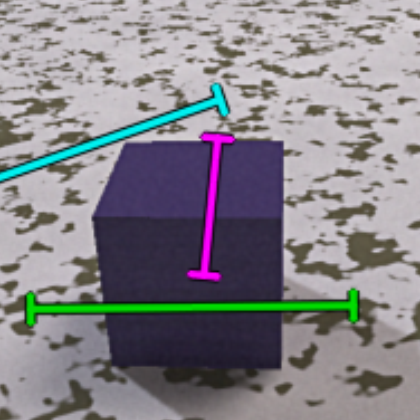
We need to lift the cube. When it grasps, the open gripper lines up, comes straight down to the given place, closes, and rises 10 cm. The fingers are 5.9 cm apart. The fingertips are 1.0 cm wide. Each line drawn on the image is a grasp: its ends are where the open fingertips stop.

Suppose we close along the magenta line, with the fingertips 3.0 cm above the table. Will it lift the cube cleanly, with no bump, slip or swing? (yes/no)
yes
